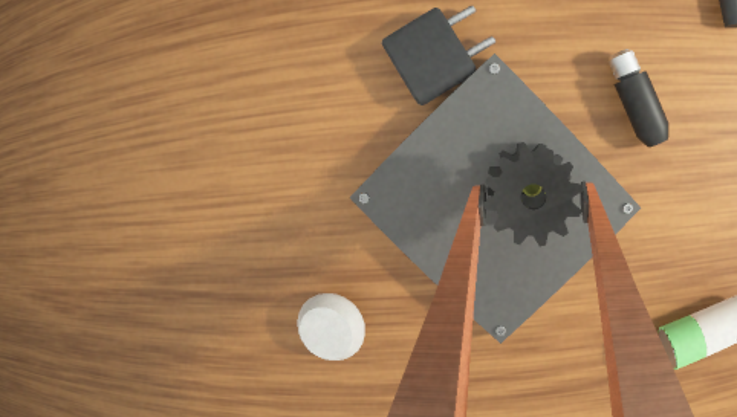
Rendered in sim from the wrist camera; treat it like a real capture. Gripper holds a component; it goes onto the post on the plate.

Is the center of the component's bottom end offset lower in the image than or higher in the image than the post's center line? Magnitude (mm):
2.9 mm lower
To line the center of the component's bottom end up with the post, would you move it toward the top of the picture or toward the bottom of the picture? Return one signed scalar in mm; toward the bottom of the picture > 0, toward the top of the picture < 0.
-2.9
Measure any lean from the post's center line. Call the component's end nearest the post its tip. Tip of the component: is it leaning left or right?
Right.
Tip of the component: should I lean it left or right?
Left.
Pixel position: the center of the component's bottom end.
[533, 195]
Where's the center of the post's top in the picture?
[532, 186]
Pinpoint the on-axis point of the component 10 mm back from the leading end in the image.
[533, 196]
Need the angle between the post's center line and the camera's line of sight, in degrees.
8
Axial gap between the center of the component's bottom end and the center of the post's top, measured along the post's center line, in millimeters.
Unclear from nearly end-on: roughly 4 to 25 mm. A look from the side would help.
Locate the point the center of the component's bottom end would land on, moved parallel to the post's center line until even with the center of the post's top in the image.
[530, 193]
